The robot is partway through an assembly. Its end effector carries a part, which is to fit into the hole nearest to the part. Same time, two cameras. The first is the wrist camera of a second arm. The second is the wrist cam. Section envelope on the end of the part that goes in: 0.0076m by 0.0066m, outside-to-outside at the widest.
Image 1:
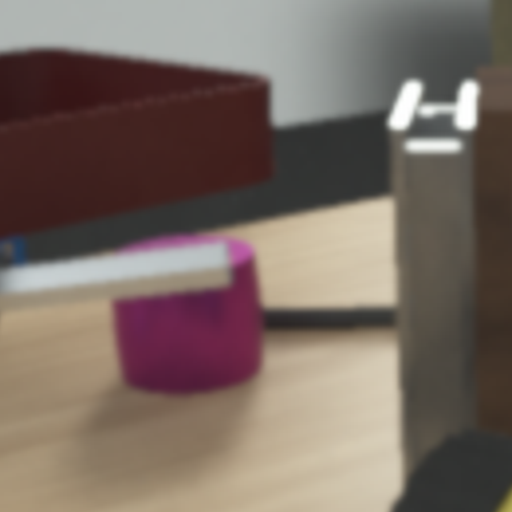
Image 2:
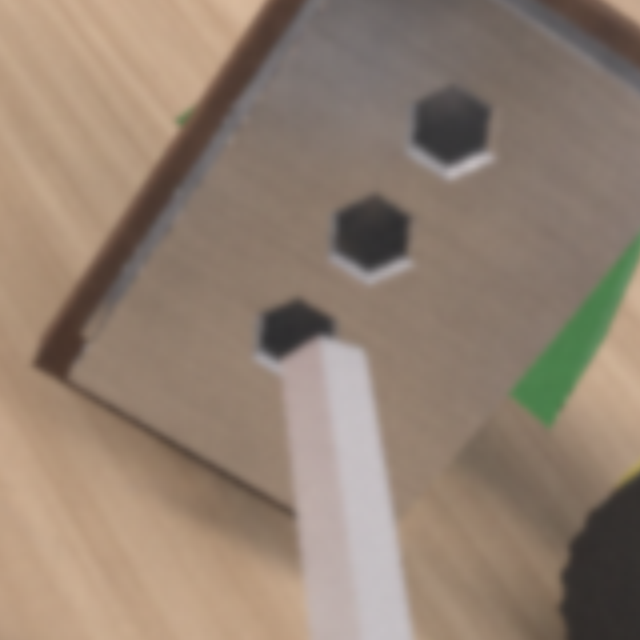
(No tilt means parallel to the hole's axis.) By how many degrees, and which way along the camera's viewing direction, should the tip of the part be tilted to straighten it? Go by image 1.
8.9° toward the camera
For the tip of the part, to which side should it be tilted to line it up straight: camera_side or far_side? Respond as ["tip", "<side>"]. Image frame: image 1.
["tip", "camera_side"]
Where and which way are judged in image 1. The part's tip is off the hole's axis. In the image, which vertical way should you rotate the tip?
Down
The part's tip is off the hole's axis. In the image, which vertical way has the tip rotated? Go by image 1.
Up
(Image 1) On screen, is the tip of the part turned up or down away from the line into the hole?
up
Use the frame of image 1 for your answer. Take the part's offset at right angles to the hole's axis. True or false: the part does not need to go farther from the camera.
True
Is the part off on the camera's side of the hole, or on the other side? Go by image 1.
the other side
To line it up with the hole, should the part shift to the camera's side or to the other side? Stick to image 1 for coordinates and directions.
the camera's side
